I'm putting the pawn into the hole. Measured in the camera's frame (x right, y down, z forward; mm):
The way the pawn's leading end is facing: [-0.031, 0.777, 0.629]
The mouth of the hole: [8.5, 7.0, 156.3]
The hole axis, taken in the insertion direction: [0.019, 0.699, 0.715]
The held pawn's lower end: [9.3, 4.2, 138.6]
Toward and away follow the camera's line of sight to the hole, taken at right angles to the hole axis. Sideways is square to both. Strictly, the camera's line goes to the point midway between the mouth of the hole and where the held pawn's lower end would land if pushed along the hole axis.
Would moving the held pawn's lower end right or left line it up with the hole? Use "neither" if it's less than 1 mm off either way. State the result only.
left

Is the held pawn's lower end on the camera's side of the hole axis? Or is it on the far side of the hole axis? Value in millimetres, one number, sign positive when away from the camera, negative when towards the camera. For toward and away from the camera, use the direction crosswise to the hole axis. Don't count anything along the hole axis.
-10.4

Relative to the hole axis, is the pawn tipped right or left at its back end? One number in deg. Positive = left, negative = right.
-2

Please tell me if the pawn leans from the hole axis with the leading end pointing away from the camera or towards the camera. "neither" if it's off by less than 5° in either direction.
towards
